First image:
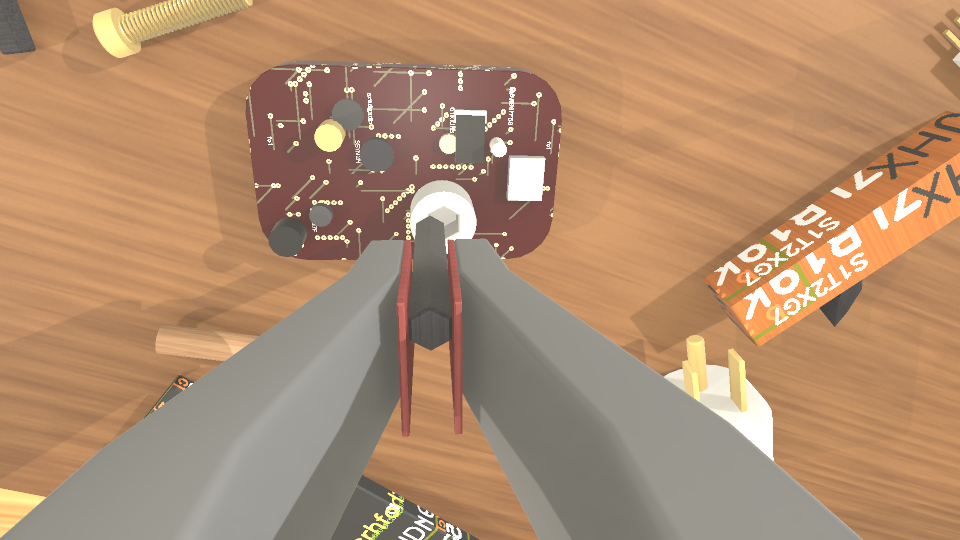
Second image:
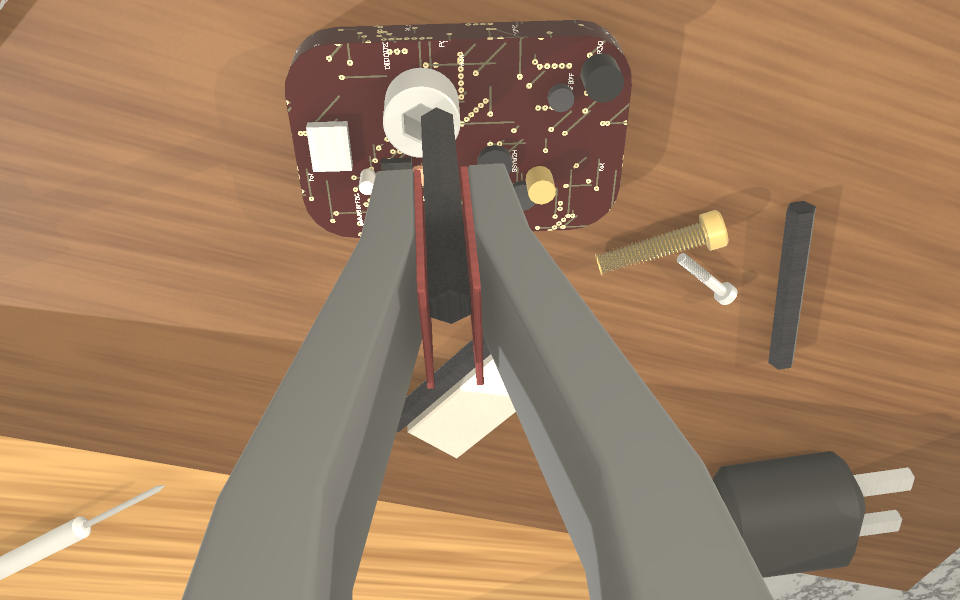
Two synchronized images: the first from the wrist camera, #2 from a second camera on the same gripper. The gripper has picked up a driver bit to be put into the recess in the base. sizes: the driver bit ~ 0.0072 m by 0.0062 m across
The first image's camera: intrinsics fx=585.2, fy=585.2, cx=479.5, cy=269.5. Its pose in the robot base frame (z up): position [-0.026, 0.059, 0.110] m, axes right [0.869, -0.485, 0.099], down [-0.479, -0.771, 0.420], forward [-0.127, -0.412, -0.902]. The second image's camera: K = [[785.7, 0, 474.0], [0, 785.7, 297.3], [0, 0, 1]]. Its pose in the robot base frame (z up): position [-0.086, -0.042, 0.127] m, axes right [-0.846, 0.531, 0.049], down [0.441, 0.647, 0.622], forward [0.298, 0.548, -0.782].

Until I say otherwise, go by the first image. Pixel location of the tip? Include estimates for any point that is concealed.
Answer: (430, 230)

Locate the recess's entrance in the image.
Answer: (443, 224)

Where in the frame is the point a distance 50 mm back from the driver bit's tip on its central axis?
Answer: (430, 322)

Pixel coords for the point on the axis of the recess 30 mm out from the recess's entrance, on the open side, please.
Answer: (450, 280)

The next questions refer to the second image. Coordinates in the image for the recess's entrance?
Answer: (421, 124)

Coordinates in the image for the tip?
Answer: (437, 122)

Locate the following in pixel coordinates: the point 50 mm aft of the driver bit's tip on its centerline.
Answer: (449, 296)

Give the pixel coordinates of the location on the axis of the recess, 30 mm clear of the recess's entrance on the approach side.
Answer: (421, 203)

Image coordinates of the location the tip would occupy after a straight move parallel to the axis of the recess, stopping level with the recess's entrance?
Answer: (437, 119)

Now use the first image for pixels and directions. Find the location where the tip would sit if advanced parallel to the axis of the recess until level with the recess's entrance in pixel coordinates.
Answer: (430, 228)

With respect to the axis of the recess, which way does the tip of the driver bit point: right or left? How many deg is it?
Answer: right, 1°

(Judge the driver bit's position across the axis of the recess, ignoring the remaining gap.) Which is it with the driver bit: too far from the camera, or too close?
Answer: Too far from the camera, 1 mm.

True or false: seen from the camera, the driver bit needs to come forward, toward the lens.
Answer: True

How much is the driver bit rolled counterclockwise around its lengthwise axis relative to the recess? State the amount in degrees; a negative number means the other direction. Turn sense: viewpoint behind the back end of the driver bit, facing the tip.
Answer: 1

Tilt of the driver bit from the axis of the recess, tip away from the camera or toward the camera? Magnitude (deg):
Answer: away, 5°

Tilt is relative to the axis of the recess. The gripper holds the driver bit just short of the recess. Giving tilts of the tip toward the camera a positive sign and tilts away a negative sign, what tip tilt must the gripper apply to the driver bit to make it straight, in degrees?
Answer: +5°

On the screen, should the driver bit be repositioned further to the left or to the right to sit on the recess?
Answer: It should be repositioned further to the right.

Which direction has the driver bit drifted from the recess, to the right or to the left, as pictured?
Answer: It has drifted to the left.

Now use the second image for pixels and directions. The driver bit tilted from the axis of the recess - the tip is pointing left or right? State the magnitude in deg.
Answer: left, 1°

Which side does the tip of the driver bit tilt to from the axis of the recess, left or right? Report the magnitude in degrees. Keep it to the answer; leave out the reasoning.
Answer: left, 1°
